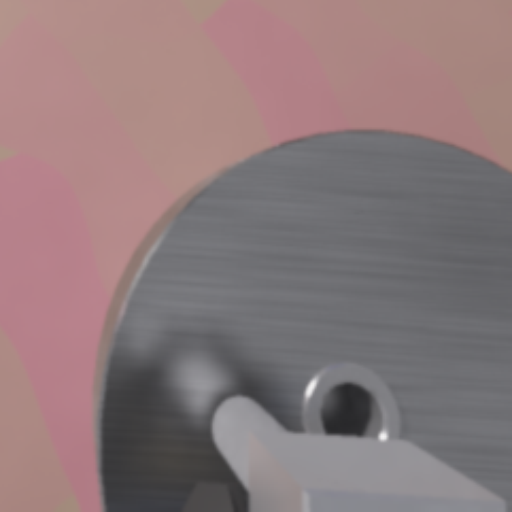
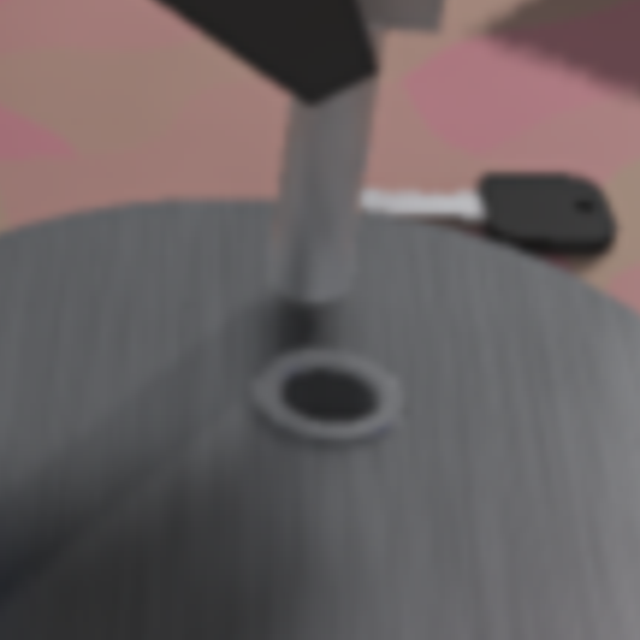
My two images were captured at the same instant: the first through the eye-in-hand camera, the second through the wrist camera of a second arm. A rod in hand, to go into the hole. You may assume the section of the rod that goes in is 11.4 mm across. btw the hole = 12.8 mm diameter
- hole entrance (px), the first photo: (353, 419)
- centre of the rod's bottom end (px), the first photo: (240, 429)
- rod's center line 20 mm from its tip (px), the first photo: (273, 466)
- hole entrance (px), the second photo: (329, 391)
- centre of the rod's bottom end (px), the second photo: (308, 278)
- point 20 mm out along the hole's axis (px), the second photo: (348, 260)
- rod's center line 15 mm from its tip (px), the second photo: (321, 184)
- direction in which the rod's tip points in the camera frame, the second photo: [-0.10, 0.77, 0.63]
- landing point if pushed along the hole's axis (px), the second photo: (306, 292)
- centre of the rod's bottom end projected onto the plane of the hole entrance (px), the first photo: (237, 425)

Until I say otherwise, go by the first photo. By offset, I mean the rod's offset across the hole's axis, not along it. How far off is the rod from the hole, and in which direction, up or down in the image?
0.9 mm down

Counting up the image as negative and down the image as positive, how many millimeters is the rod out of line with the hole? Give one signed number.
+0.9 mm

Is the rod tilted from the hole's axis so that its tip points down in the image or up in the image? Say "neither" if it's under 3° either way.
neither

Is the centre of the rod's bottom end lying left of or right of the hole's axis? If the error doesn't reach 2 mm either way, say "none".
left

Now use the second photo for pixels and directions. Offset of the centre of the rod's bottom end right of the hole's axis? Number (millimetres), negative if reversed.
-4.8

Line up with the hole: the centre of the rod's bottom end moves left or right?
right
